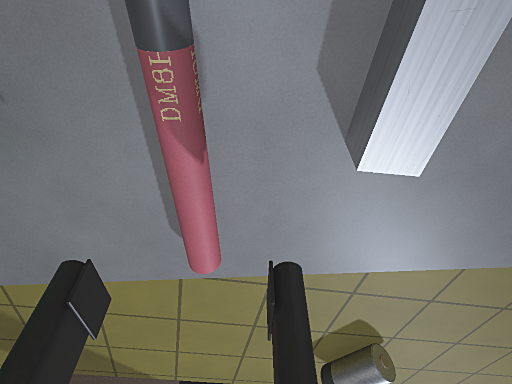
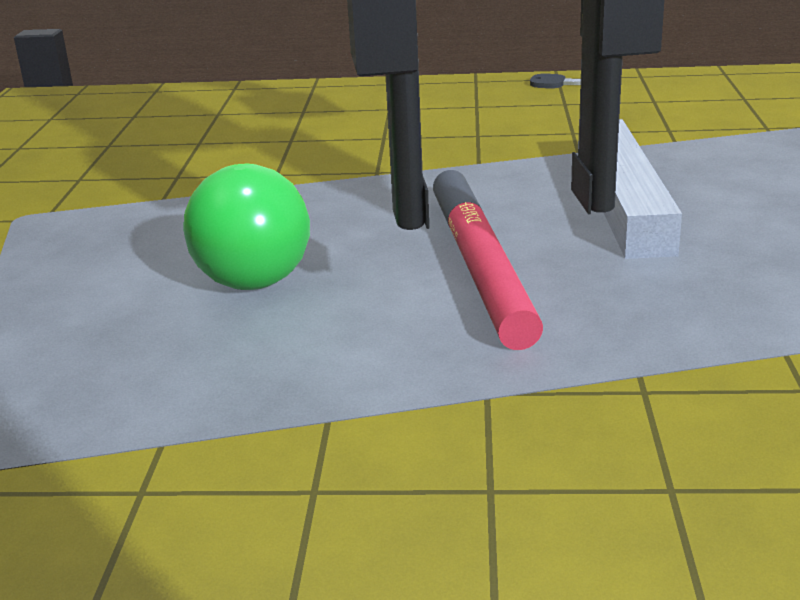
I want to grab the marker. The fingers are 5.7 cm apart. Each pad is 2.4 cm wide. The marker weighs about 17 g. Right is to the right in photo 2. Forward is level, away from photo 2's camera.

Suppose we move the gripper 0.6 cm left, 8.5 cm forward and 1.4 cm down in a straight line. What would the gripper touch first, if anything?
Nothing
